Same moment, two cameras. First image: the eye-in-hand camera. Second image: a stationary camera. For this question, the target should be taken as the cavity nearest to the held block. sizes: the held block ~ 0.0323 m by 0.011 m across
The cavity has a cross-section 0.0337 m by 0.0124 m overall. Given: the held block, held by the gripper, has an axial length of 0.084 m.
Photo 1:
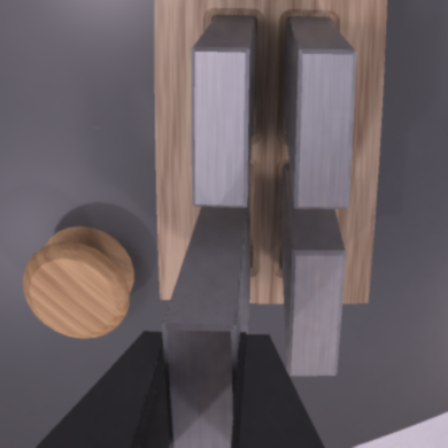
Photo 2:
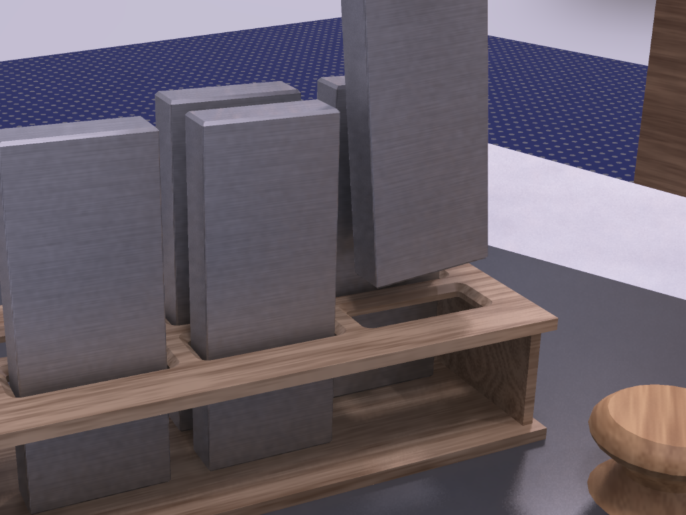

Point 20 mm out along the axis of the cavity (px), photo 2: (420, 229)
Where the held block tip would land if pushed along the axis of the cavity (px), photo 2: (420, 303)

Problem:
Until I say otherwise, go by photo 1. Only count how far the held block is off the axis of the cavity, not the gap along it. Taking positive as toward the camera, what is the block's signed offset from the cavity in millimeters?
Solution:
-1.2 mm

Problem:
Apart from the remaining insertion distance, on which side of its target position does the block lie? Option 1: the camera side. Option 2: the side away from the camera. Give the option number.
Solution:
2

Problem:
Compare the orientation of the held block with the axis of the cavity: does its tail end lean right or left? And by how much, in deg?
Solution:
1° left
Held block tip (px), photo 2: (422, 266)
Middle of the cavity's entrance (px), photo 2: (416, 304)
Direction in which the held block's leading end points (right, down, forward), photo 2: [0.05, 0.92, 0.40]

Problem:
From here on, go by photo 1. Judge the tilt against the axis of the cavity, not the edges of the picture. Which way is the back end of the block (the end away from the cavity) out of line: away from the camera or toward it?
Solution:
Toward it

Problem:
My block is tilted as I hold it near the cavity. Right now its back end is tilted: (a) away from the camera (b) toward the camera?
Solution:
b
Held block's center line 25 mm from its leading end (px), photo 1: (224, 273)
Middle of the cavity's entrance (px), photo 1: (231, 219)
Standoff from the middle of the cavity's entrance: 9.9 mm

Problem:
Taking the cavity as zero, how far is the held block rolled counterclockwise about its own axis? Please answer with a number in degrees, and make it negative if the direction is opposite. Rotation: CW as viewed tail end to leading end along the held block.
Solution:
1
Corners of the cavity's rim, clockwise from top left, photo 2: (344, 306), (459, 285), (486, 302), (368, 325)
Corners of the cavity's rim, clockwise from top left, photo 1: (210, 163), (254, 165), (252, 272), (210, 270)
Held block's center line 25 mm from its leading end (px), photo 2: (419, 171)
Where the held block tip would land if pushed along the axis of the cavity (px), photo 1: (231, 223)
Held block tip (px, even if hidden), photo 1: (230, 237)
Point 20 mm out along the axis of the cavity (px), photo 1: (228, 250)

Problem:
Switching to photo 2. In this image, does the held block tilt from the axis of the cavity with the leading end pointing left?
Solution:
No

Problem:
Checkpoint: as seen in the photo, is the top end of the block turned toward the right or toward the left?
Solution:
left

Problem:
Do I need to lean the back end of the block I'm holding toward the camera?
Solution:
No.

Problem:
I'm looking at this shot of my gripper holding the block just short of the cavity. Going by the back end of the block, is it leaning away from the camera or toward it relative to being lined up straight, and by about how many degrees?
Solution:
Toward the camera, 3°
